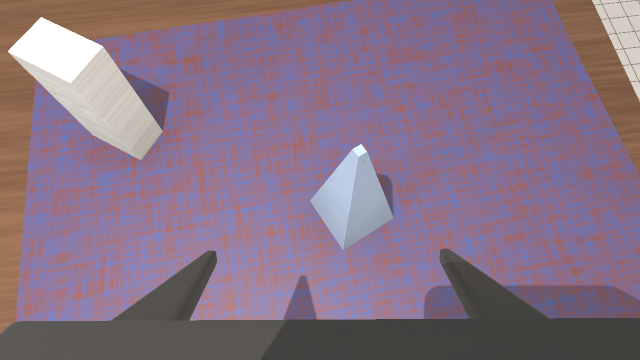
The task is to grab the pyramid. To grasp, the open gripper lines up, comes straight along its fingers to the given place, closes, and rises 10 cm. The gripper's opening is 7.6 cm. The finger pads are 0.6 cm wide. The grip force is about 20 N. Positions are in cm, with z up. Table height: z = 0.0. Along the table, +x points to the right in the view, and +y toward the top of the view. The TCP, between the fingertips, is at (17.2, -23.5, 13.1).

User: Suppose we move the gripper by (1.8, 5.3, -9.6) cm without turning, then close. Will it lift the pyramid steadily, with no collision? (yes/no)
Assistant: no

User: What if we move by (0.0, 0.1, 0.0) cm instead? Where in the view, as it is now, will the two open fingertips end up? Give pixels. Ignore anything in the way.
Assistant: (217, 253) and (439, 251)

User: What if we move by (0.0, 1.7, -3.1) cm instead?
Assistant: (237, 234) and (418, 233)

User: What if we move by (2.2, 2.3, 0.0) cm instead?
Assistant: (283, 194) and (495, 192)
